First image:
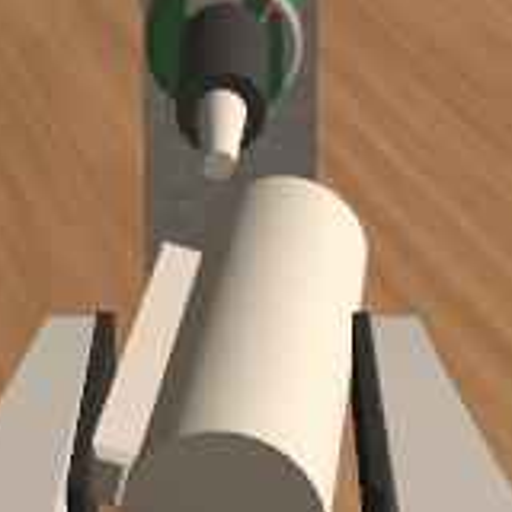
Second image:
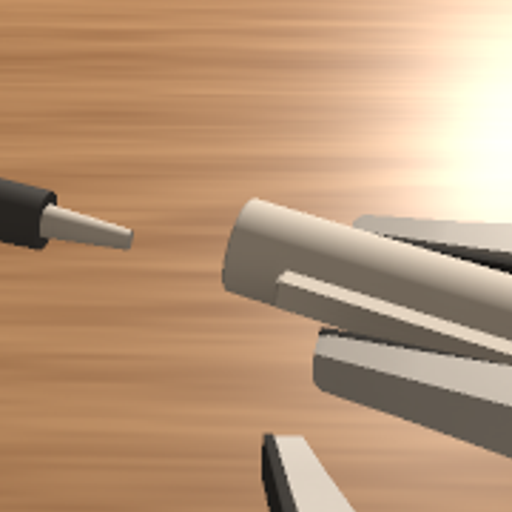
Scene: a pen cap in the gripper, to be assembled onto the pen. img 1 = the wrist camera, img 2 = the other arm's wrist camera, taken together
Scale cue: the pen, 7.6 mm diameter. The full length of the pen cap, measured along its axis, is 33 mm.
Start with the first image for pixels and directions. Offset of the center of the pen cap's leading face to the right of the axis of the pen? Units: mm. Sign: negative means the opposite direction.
5
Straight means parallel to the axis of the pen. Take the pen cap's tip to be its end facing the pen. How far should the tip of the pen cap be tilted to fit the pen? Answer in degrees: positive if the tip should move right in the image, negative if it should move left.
-6°
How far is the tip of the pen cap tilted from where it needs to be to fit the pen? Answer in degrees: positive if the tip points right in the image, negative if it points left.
+6°
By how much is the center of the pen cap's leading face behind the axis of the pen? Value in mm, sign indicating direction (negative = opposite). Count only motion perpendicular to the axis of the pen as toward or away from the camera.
1
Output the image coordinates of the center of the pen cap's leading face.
[285, 249]
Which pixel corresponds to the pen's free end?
[218, 165]
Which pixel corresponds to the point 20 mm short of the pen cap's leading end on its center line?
[251, 399]
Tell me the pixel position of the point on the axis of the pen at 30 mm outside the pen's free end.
[209, 369]
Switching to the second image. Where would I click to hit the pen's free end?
[130, 240]
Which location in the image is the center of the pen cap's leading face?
[239, 244]
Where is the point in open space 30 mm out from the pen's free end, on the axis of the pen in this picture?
[399, 303]
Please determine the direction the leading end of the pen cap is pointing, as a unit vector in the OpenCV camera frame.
[-0.90, -0.26, 0.34]
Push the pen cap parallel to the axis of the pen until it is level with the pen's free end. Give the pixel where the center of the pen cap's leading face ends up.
[143, 222]
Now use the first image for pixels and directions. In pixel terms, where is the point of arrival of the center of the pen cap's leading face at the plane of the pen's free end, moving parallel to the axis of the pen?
[283, 181]
